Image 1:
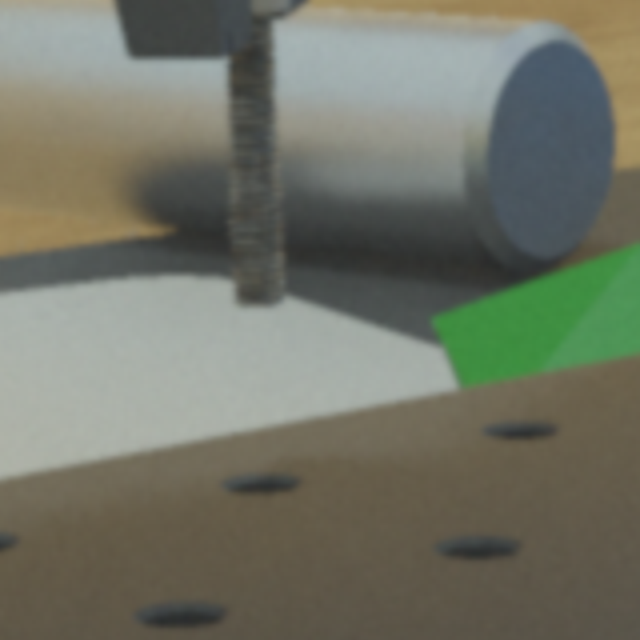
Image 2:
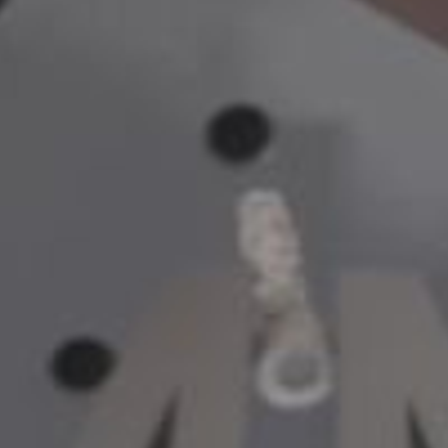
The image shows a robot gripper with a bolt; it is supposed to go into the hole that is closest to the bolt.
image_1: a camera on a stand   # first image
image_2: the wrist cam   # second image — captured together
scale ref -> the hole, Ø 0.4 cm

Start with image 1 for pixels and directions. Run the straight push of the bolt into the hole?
Yes. It's lined up and straight, so push it straight in.
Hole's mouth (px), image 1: (262, 483)
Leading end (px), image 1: (259, 303)
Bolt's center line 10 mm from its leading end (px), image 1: (253, 125)
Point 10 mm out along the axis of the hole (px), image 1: (256, 306)
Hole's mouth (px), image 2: (240, 137)
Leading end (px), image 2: (262, 212)
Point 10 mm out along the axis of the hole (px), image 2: (256, 211)
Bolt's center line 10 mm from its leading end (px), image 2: (280, 294)
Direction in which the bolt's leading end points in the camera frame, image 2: [-0.11, -0.48, 0.87]
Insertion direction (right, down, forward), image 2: [-0.11, -0.48, 0.87]
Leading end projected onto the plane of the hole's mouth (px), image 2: (245, 137)
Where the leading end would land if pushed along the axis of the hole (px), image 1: (265, 482)
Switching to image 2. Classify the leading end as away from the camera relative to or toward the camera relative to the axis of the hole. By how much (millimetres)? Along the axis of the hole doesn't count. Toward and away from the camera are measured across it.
0.1 mm away
